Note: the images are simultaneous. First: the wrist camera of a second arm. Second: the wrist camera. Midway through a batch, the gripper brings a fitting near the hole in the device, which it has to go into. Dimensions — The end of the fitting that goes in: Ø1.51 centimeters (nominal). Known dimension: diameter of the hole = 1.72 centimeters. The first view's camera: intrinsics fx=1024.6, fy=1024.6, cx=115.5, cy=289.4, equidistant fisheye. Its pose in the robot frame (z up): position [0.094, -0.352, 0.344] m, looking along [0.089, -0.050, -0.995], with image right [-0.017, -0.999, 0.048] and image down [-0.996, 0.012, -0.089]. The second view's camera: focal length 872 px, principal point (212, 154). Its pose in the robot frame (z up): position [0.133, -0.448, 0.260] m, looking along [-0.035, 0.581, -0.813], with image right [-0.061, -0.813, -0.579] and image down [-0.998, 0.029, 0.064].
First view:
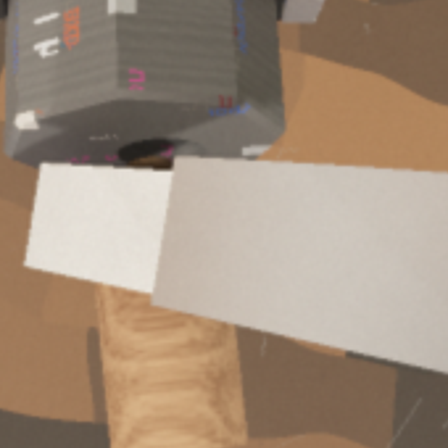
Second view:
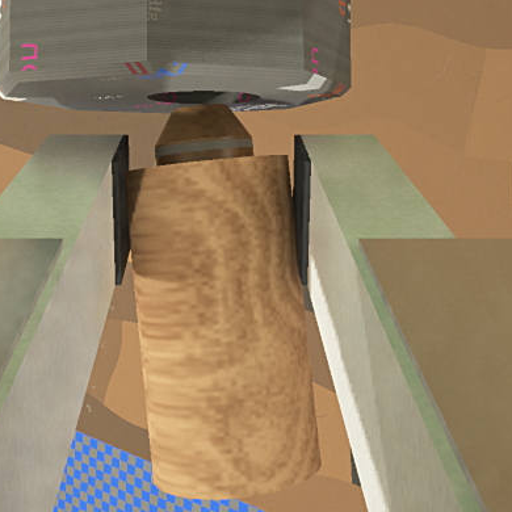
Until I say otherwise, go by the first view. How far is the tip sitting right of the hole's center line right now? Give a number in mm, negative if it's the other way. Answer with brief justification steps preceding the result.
Tip at (148, 162), hole at (161, 153)
Gap along the axis ≈ 1.2 mm
Pushed straight in, it lands at (148, 156)
Its miss has a component of 13.1 px left
Scale that way ≈ 5.24 px/mm
Offset = 13.1 / 5.24 = 2.5 mm
Final answer: -2.5

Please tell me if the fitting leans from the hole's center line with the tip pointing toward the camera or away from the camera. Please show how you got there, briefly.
If it were straight, the fitting would be seen about 72° from end-on
It's seen about 76° from end-on
Its rear end leans 76 - 72 = 4° away from the camera, so its tip points toward the camera
Final answer: Toward

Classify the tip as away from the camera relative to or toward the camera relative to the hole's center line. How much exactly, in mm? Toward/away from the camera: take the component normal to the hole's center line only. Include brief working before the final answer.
The first view: tip at (148, 162), hole at (161, 153)
The second view: tip at (199, 108), hole at (204, 97)
Let g be the gap along the axis, d the offset away from the first view's camera, and s the offset to the right in the first view
s ≈ -2.5 mm
In the first view it looks 1.7 mm out along the axis: 0.95 g + 0.32 d = 1.7
In the second view it looks -0.7 mm across the axis (right is positive): 0.66 d + 0.75 s = -0.7
Solving: g = 1.2 mm, d = 1.8 mm
Final answer: Away, 1.8 mm
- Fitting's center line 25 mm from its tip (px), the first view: (163, 291)
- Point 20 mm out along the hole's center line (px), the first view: (165, 255)
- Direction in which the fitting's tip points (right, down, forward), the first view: [-0.10, -0.99, 0.13]
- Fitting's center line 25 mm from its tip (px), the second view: (216, 270)
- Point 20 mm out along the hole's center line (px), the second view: (204, 231)
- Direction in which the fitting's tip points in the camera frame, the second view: [-0.10, -0.99, 0.05]
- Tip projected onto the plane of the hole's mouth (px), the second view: (199, 100)

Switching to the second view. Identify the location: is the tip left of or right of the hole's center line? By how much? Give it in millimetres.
Left, 0.6 mm

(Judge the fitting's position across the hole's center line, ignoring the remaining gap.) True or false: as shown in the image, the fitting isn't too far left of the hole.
False
